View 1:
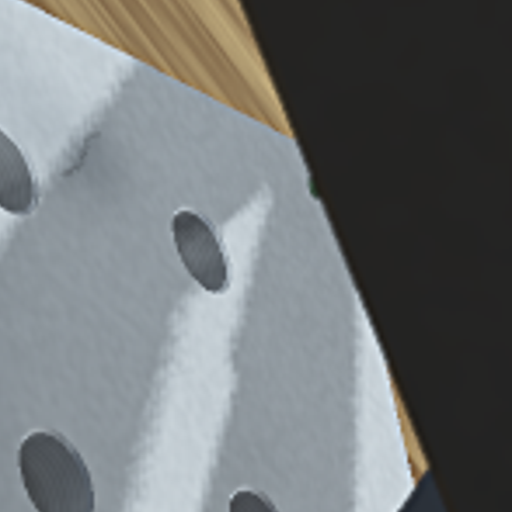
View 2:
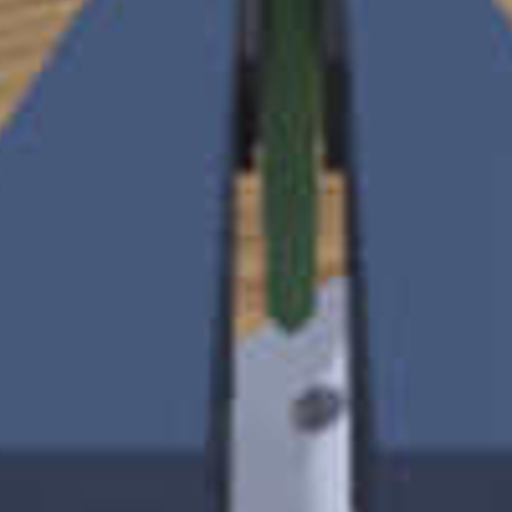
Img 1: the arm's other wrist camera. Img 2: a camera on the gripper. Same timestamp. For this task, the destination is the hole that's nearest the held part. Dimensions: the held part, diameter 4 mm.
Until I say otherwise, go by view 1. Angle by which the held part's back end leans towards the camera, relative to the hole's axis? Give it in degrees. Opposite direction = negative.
-4
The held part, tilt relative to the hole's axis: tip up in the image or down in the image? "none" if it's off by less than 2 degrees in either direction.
up
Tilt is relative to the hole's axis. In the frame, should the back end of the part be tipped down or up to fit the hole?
up
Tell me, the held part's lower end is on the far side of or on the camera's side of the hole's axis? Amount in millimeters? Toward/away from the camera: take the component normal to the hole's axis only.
far side, 1.1 mm
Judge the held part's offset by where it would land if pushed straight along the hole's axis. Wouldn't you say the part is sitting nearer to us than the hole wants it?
No
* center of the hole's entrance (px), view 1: (202, 249)
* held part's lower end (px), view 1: (312, 186)
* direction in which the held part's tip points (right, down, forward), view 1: [-0.98, 0.16, 0.11]
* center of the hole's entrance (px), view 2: (314, 408)
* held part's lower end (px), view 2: (290, 329)
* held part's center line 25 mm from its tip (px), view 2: (290, 61)
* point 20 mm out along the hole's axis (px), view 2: (240, 204)
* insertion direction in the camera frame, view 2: [0.27, 0.83, 0.48]
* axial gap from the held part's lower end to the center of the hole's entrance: 6.8 mm
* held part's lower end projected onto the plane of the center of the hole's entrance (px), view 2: (314, 396)
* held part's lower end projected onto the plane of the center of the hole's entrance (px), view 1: (206, 235)
